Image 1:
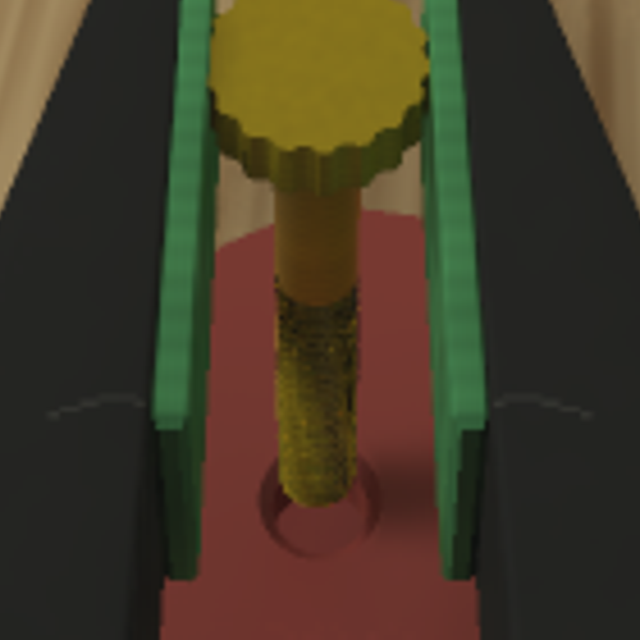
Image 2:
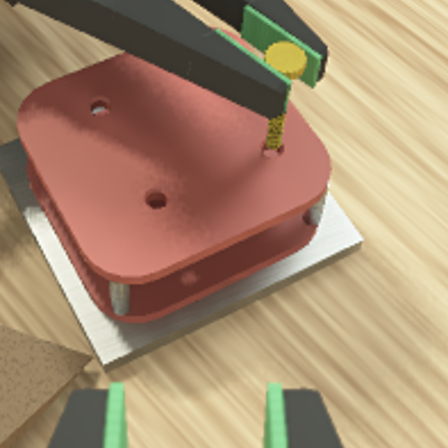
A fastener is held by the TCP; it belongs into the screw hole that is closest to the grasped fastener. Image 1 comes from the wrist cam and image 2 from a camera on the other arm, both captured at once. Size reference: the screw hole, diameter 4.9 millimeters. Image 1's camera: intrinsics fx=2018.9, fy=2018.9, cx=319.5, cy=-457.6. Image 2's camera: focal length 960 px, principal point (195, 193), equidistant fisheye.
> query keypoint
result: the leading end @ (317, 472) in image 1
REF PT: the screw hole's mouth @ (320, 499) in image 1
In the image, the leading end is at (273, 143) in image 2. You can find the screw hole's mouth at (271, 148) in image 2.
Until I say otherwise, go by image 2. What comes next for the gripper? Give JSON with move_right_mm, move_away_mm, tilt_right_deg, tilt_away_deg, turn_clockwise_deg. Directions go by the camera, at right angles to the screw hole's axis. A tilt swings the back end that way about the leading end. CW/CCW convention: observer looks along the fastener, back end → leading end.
{"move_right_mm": -0.2, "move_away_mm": 0.0, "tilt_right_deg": 0, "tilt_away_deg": 0, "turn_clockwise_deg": 0}
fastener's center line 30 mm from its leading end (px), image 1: (316, 93)
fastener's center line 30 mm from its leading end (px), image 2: (284, 63)
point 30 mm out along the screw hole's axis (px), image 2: (282, 70)
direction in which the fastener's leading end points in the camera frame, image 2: [-0.02, 0.56, 0.83]
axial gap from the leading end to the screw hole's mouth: 2.3 mm
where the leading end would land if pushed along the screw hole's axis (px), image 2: (272, 148)
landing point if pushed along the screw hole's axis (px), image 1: (317, 496)

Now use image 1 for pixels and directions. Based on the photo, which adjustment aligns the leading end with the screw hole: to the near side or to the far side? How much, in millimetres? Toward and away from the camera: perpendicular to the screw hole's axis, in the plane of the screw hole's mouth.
near side, 0.2 mm
